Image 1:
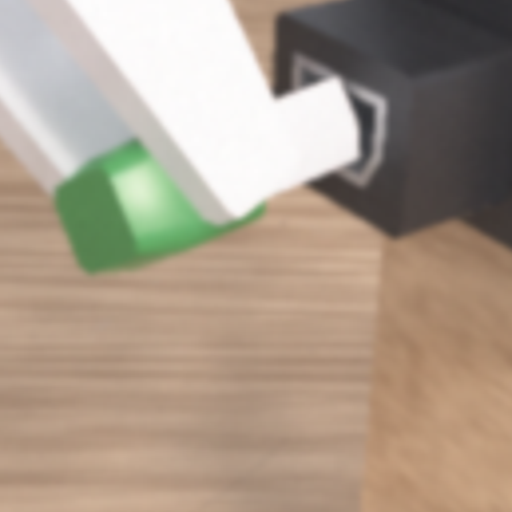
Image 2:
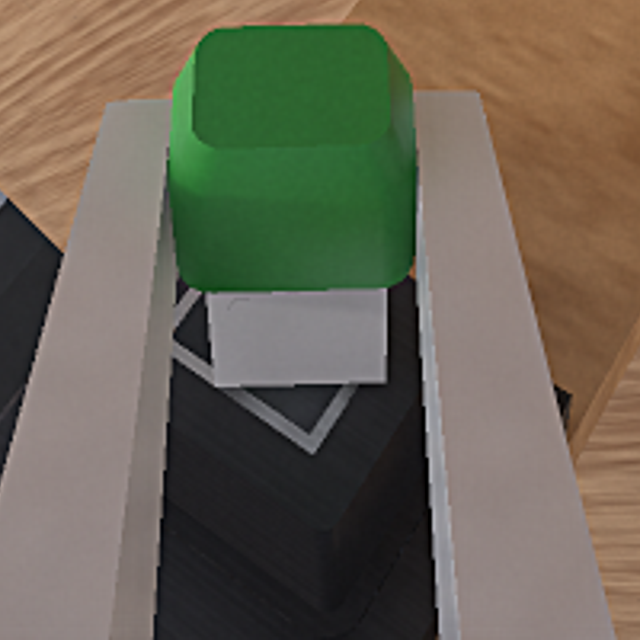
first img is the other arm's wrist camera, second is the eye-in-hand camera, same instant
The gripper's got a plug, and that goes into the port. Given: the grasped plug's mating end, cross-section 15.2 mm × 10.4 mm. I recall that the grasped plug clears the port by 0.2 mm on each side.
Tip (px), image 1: (321, 128)
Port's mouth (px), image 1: (336, 123)
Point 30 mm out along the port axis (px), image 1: (140, 179)
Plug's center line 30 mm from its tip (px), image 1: (132, 206)
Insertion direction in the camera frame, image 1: [0.76, -0.16, 0.63]
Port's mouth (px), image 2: (273, 334)
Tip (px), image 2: (300, 330)
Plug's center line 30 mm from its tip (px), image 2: (292, 126)
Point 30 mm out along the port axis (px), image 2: (258, 161)
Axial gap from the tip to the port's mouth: 0.001 m
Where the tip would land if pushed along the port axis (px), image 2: (300, 333)
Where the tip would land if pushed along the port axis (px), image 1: (325, 127)

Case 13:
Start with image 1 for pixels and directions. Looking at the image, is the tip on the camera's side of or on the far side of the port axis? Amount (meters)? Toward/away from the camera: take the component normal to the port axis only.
Far side, 0.002 m

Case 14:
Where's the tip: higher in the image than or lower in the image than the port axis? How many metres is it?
0.000 m

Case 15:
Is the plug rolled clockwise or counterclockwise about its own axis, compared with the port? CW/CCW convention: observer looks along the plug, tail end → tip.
Counterclockwise

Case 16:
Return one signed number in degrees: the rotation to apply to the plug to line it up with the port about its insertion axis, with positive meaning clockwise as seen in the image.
35
